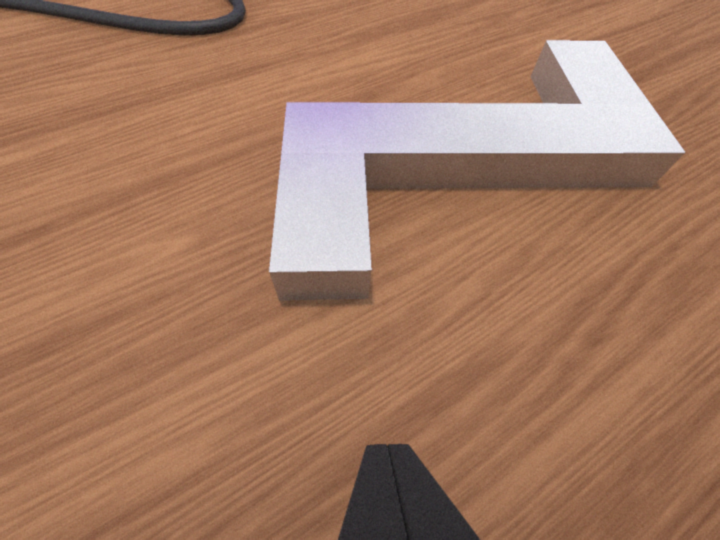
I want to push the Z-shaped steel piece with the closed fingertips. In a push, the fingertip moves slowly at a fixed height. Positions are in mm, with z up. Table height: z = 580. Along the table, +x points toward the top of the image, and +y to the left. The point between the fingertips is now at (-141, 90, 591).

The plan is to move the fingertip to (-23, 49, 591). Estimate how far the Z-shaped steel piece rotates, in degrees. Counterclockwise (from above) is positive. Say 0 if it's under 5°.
0

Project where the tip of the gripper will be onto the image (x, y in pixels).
(475, 134)

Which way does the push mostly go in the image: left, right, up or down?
up

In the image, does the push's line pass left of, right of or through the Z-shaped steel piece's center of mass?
Through it

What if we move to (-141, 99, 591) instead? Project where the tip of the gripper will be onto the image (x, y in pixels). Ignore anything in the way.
(351, 450)

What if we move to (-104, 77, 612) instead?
(442, 274)
